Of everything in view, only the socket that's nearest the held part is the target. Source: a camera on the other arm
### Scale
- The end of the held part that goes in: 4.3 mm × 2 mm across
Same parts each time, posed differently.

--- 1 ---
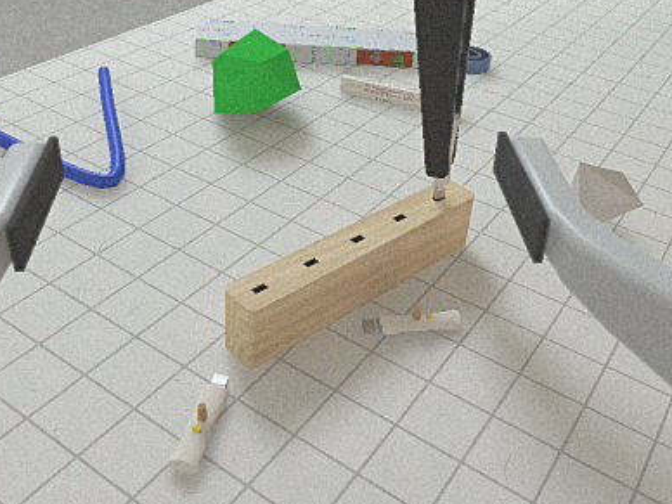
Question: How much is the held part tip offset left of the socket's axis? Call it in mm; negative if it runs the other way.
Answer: 0

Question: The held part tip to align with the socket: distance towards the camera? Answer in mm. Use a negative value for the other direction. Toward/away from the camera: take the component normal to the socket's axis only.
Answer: 0

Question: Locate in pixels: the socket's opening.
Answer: x=438, y=198

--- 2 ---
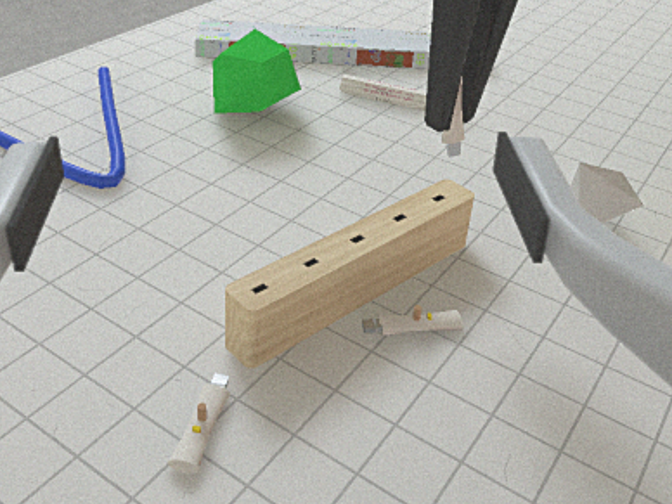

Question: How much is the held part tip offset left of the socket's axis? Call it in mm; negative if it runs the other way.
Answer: -3

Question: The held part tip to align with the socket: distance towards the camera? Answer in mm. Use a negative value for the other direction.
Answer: -6

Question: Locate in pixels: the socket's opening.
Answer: x=438, y=198

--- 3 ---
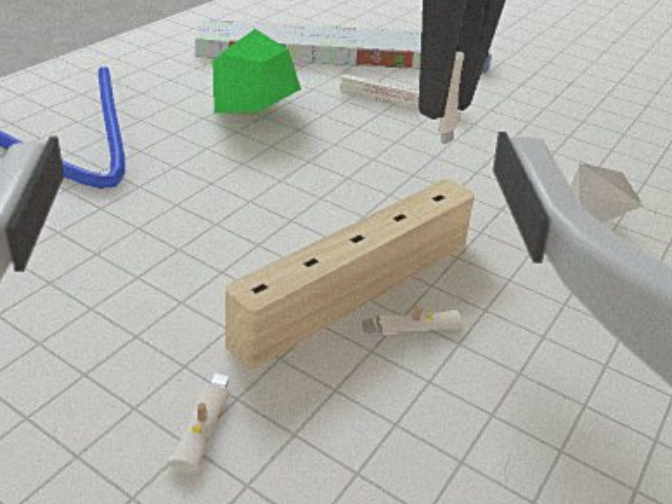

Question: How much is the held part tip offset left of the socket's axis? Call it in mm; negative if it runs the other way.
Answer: 0

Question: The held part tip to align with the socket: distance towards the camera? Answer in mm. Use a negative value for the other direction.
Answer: -7

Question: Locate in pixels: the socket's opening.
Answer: x=438, y=198

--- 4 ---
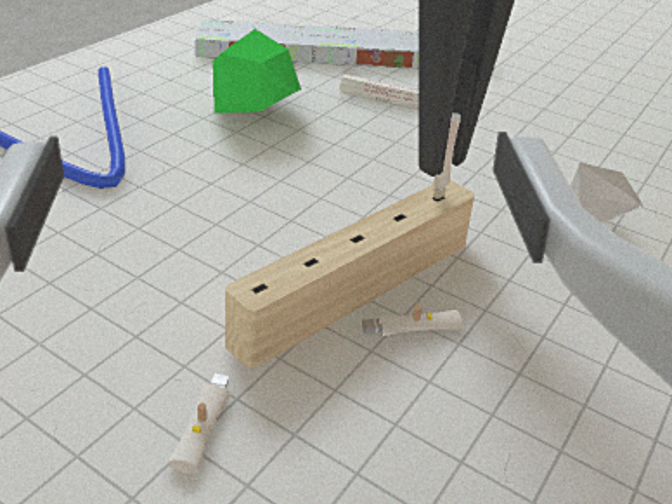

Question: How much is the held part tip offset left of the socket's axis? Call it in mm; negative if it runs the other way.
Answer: 0

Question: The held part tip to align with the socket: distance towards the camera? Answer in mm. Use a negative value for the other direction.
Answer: 0

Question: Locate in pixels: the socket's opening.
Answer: x=438, y=198

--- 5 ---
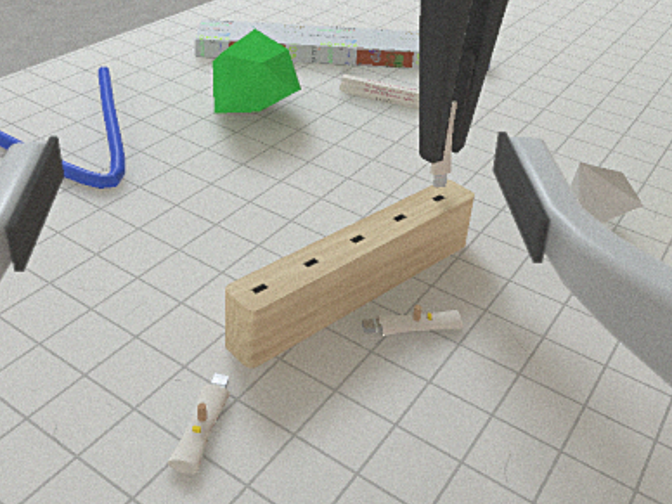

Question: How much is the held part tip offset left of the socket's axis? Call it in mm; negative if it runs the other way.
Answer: 0

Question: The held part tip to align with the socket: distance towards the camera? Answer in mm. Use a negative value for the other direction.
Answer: 2

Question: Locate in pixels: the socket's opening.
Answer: x=438, y=198

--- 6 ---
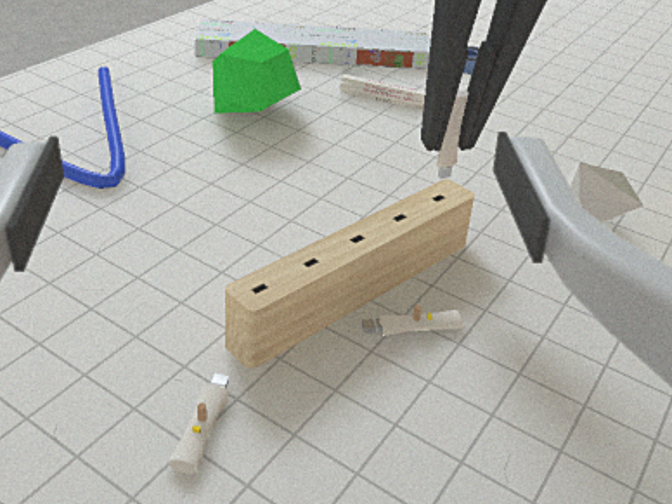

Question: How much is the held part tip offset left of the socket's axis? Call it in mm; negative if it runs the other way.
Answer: -1

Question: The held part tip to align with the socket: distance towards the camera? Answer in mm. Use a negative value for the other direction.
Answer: -1

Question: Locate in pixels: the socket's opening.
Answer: x=438, y=198

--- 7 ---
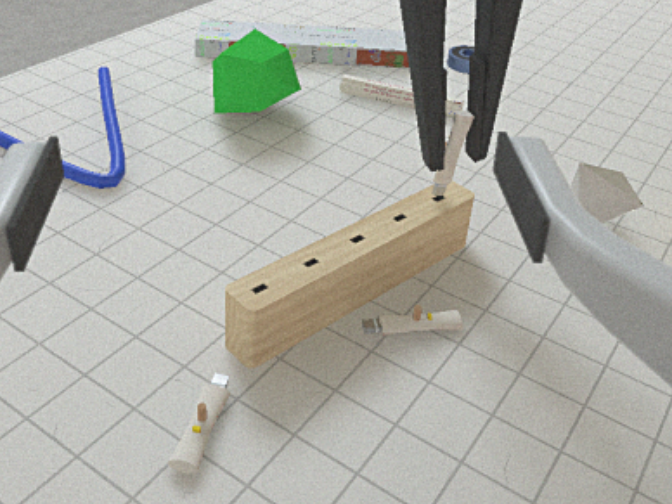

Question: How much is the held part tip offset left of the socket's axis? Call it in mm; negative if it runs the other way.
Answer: 1

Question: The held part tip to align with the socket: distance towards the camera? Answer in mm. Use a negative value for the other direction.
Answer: -1

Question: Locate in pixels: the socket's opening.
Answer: x=438, y=198
